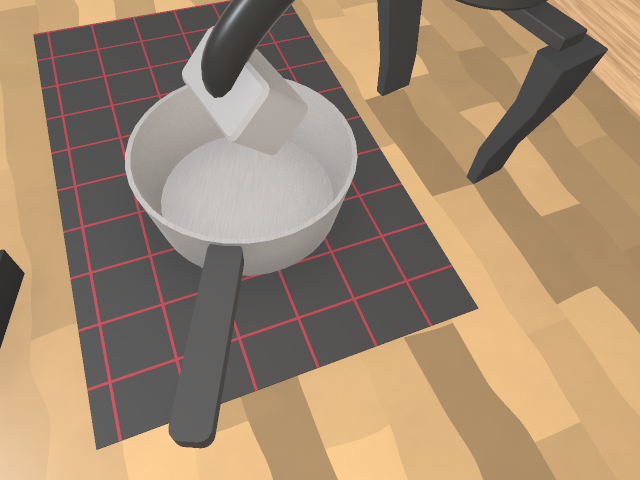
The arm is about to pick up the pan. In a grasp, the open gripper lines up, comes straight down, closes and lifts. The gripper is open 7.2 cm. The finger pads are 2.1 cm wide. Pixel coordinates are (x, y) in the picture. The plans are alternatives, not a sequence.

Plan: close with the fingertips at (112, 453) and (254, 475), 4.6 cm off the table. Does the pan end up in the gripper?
No

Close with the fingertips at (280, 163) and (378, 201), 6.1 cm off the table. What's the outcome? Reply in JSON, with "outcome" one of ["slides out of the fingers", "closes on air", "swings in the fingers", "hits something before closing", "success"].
{"outcome": "closes on air"}

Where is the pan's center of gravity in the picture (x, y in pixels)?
(245, 188)
